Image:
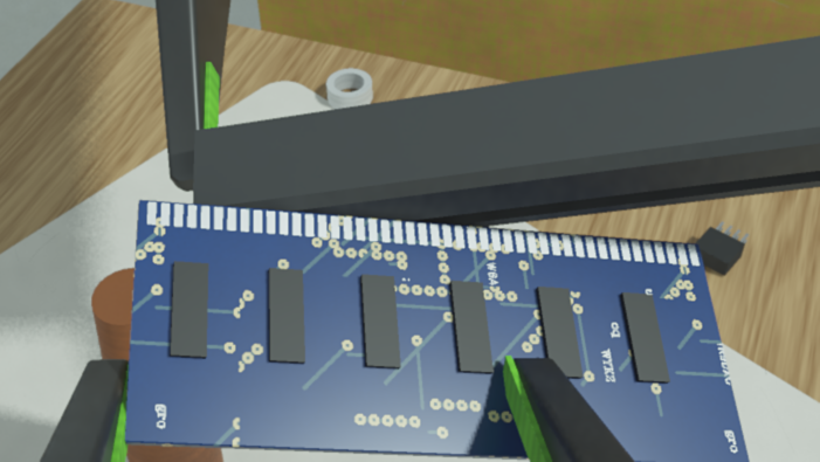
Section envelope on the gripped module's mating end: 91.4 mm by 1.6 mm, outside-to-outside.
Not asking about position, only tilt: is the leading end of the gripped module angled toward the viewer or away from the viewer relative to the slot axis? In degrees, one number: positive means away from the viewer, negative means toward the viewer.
0
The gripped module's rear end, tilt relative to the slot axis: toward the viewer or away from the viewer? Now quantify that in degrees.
0°
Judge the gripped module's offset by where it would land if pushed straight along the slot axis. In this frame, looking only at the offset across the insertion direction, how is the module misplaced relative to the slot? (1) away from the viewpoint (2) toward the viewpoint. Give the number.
1
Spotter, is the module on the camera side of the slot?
No
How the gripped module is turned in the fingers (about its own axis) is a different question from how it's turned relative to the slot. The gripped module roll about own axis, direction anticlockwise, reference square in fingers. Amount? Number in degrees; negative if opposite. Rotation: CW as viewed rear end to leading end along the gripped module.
-11
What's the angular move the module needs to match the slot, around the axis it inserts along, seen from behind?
27 degrees counterclockwise
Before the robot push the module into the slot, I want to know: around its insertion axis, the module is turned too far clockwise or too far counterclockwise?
Too far clockwise
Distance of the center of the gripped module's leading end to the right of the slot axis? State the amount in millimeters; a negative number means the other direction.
-15
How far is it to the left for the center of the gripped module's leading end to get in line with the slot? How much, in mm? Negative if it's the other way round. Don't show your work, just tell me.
-15
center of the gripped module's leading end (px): (430, 224)
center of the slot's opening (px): (530, 211)
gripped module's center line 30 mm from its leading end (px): (448, 415)
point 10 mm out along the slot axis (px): (539, 271)
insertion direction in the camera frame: [-0.01, -0.87, 0.49]
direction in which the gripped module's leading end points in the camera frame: [-0.01, -0.87, 0.49]
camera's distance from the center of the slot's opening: 16.3 cm
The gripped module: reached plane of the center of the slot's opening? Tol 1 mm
yes
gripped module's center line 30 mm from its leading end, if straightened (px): (448, 415)
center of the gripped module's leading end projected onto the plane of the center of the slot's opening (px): (430, 223)
